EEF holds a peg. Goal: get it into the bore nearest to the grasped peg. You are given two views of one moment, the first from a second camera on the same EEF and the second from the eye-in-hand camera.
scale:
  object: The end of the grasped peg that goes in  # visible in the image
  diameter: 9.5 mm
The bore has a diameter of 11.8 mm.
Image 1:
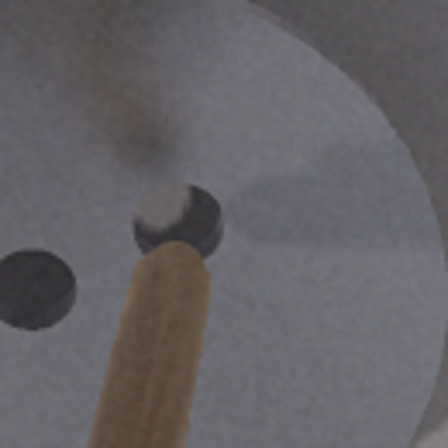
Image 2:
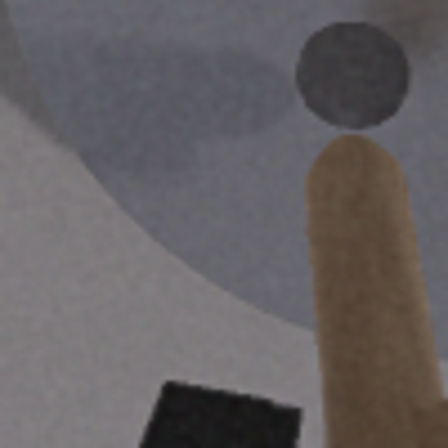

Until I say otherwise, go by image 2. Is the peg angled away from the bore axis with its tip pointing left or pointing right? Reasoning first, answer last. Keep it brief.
Tip at [351, 163]
30 mm back along its center line: [371, 309]
If it were straight, that would be at [309, 303]
The difference has a component of 60.6 px right
At about 11.95 px/mm, that's 60.6 / 11.95 = 5.1 mm
Its rear end leans asin(5.1 / 30) = 10° that way, so its tip points left
Answer: Left
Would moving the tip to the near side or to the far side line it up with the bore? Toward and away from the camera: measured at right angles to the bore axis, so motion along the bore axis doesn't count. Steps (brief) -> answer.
Image 2: tip at [351, 163], bore at [352, 75]
Image 1: tip at [175, 264], bore at [178, 226]
Let g be the gap along the axis, d the offset away from image 2's camera, and s the offset to the right in image 2
s ≈ 2.5 mm
In image 2 it looks 8.0 mm out along the axis: 0.37 g + 0.93 d - 0.01 s = 8.0
In image 1 it looks 4.4 mm out along the axis: 0.43 g - 0.79 d - 0.44 s = 4.4
Solving: g = 16.5 mm, d = 2.0 mm
Answer: Near side
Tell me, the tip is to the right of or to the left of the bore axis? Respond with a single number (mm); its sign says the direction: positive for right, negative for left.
2.5
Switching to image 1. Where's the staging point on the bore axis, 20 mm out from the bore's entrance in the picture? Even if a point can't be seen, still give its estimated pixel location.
[192, 298]
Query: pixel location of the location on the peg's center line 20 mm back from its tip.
[159, 342]
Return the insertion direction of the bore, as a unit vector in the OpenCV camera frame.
[-0.06, -0.52, 0.85]
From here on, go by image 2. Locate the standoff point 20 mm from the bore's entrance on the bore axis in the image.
[328, 151]
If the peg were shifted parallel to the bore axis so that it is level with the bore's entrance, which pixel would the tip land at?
[370, 100]
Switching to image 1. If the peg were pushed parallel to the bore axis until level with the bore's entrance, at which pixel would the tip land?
[165, 207]
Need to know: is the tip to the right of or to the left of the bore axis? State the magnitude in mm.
Left, 1.2 mm
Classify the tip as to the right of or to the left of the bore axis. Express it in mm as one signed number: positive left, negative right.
1.2
